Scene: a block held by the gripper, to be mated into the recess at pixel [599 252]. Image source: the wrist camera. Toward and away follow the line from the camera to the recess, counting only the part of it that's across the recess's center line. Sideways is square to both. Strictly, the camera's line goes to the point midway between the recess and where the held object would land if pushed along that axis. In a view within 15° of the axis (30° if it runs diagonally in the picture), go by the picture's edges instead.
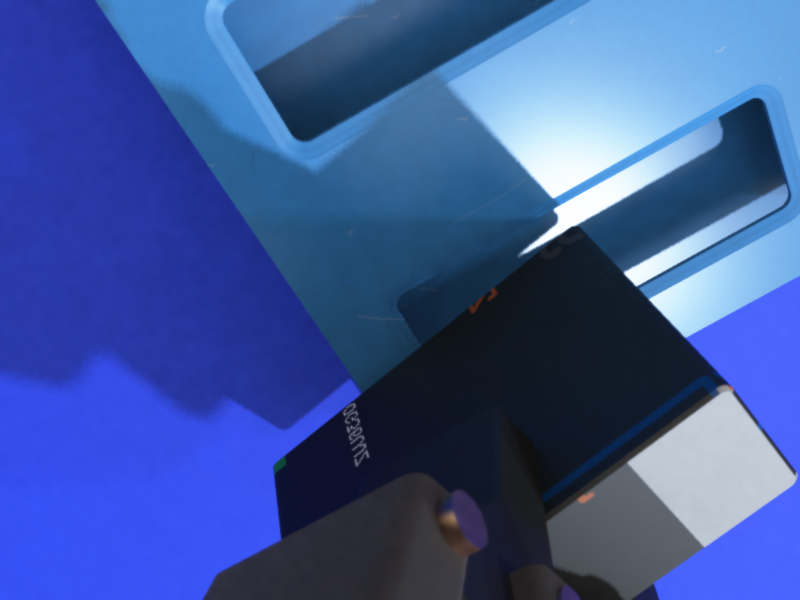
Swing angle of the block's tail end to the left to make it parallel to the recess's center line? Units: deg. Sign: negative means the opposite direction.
0
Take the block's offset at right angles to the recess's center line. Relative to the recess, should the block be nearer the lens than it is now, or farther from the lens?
Nearer
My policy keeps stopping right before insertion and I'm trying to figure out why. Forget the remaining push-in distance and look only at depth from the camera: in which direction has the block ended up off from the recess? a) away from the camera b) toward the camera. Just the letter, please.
a
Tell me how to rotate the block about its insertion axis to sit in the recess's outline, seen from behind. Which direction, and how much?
Clockwise, 12 degrees
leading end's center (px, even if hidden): (453,384)
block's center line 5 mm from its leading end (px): (461,403)
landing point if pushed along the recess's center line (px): (450,378)
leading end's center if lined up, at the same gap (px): (604,257)
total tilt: 1°
